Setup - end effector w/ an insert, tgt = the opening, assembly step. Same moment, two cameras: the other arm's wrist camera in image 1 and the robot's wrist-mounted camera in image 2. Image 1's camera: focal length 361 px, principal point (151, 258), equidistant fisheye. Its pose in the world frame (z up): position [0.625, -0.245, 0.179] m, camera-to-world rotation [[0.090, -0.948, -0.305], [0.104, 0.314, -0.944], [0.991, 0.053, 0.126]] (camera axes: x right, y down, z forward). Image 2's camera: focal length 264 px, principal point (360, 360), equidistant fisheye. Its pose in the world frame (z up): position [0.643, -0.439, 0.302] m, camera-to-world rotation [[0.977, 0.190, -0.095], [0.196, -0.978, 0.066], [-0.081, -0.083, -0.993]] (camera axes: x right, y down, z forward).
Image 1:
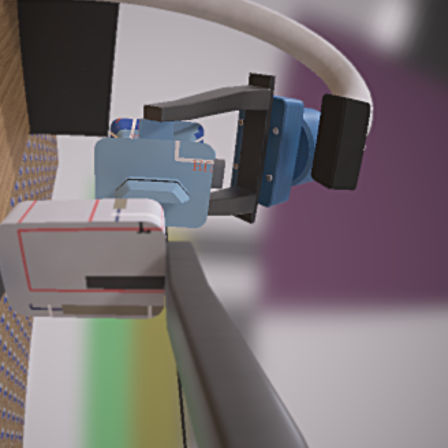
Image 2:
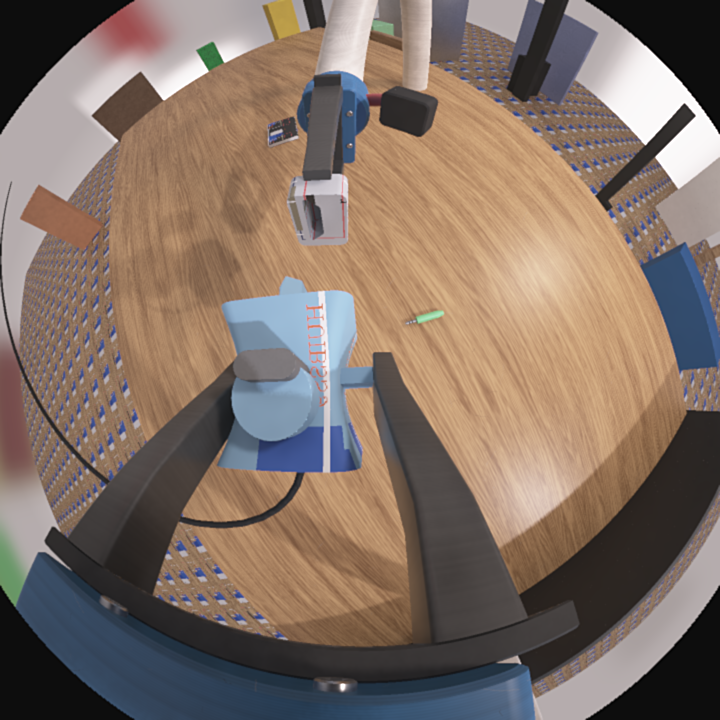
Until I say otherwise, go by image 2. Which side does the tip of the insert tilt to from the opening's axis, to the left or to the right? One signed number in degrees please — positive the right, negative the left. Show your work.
Tip at (300, 291)
50 mm back along its center line: (299, 411)
If it were straight, that would be at (295, 411)
The difference has a component of 4.4 px to the right
At about 2.55 px/mm, that's 4.4 / 2.55 = 1.7 mm
Its back end leans asin(1.7 / 50) = 2° that way, so its tip points to the left
Answer: -2
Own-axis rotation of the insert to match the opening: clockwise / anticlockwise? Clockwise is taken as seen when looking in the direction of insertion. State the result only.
Clockwise
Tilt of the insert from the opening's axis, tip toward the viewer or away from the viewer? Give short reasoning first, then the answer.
If it were straight, the insert would be seen about 66° from end-on
It's seen about 63° from end-on
Its back end leans 66 - 63 = 3° toward the viewer, so its tip points away from the viewer
Answer: Away
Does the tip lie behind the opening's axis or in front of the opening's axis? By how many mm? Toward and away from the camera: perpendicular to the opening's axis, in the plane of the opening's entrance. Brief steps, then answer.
Image 2: tip at (300, 291), opening at (314, 221)
Image 1: tip at (151, 196), opening at (93, 254)
Let g be the gap along the axis, d the offset away from image 2's camera, and s the offset to the right in image 2
s ≈ -3.8 mm
In image 2 it looks 30.5 mm out along the axis: 0.77 g + 0.63 d + 0.01 s = 30.5
In image 1 it looks 17.7 mm across the axis (right is positive): -0.87 d - 0.49 s = 17.7
Solving: g = 54.6 mm, d = -18.2 mm
Answer: In front, 18.2 mm
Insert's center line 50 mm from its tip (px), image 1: (154, 163)
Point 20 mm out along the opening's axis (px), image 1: (101, 227)
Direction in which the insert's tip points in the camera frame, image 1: [-0.04, 0.54, -0.84]
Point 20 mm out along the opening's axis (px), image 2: (311, 249)
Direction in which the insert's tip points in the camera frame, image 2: [-0.05, -0.98, 0.21]
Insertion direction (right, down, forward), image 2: [0.00, -0.99, 0.17]
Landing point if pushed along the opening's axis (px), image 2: (310, 200)
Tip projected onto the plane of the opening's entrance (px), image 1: (151, 254)
